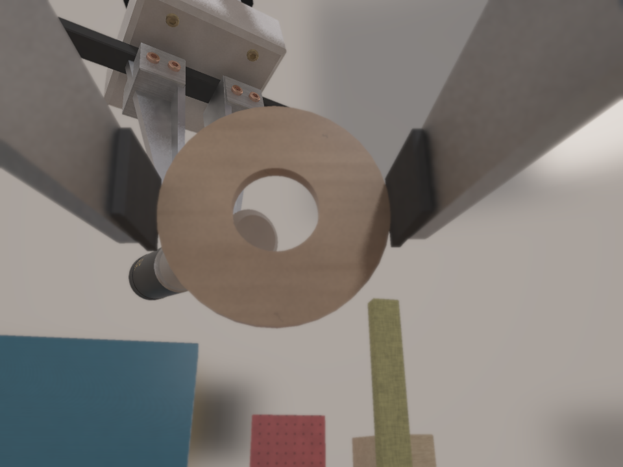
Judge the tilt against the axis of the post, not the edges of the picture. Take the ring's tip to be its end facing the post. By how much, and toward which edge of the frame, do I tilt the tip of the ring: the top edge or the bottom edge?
17° toward the top edge
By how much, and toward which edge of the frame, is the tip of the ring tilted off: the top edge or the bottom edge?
17° toward the bottom edge
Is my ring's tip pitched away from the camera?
Yes.
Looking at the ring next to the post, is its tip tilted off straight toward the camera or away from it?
Its tip is tilted off away from the camera.
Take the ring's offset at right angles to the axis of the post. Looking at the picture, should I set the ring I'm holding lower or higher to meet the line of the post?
lower
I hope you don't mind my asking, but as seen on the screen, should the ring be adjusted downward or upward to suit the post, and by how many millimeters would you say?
Downward, 3.2 mm
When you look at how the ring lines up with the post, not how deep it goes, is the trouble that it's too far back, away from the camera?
No
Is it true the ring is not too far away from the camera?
Yes
